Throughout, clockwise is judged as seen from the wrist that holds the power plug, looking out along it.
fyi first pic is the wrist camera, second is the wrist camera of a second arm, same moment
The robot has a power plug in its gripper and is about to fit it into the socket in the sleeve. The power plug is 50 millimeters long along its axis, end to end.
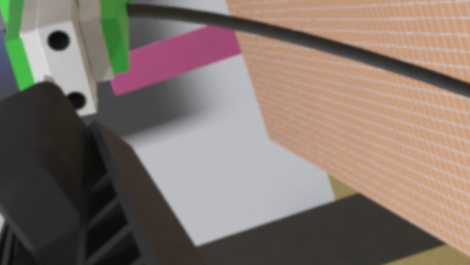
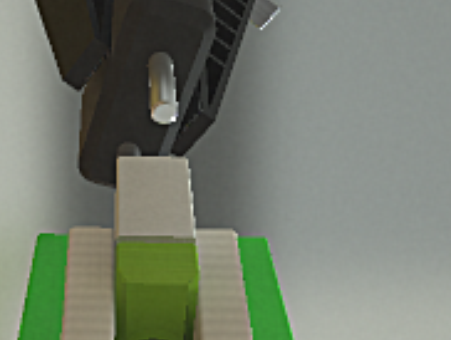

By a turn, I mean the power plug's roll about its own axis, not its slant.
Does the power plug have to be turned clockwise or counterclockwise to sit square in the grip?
counterclockwise
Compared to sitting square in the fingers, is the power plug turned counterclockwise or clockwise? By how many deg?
clockwise, 20°
